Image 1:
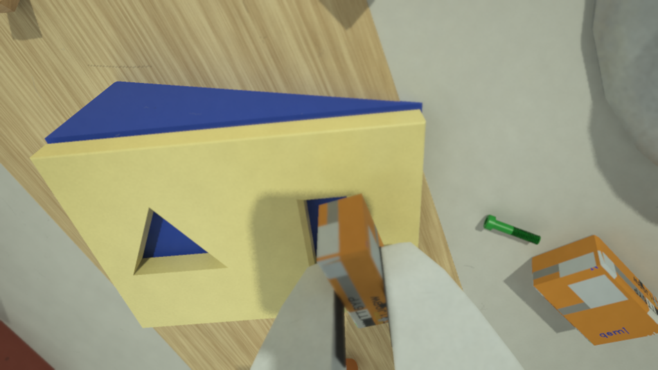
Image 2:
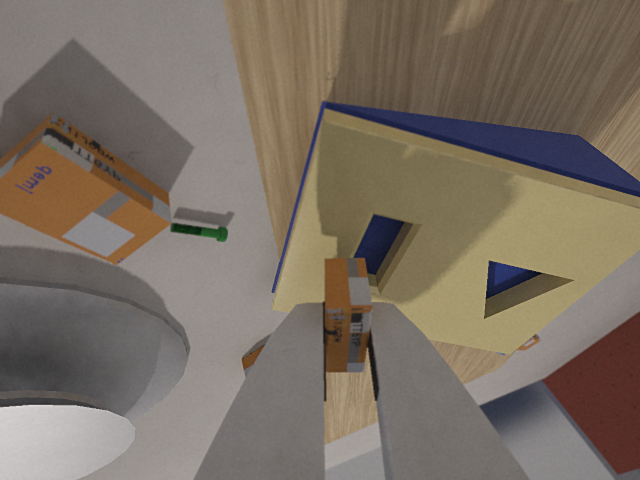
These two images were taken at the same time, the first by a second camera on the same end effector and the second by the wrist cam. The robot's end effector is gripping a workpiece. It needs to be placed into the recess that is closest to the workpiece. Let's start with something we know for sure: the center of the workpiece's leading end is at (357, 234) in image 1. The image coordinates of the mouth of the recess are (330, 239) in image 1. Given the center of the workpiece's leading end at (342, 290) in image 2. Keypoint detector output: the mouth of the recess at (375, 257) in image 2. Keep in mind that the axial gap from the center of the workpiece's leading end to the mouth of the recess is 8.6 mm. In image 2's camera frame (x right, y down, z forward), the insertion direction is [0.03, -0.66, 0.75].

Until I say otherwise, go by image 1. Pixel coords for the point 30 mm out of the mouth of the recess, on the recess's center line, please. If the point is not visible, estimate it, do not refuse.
(331, 322)

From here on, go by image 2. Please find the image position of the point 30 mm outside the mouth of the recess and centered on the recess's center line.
(386, 338)

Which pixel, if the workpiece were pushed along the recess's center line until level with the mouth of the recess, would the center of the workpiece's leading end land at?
(342, 271)

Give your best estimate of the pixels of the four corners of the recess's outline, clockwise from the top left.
(373, 217), (414, 227), (377, 290), (342, 283)

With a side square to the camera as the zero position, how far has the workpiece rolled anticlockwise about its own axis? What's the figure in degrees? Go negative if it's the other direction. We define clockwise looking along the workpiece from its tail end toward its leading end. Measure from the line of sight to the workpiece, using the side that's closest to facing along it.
-5

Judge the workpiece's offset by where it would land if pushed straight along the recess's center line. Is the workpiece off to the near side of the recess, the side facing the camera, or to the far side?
far

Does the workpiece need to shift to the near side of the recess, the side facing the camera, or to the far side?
near

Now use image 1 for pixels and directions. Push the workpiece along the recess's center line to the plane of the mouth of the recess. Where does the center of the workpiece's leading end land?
(355, 214)

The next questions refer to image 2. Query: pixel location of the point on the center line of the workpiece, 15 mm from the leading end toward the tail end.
(345, 329)

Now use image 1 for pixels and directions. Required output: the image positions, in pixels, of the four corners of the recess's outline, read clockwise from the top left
(303, 203), (347, 199), (353, 269), (315, 272)

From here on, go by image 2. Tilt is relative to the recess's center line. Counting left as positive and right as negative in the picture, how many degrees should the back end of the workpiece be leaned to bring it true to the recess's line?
2°

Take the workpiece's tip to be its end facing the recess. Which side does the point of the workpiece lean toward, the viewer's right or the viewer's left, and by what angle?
The viewer's left, 2°

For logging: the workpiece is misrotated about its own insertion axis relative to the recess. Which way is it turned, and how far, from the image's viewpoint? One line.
counterclockwise 15 degrees

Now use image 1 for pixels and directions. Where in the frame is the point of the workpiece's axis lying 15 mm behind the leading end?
(360, 277)

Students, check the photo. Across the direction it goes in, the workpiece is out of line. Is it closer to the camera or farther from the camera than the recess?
Closer

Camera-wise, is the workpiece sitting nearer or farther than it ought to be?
nearer

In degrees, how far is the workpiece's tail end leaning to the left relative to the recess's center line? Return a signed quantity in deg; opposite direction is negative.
+1
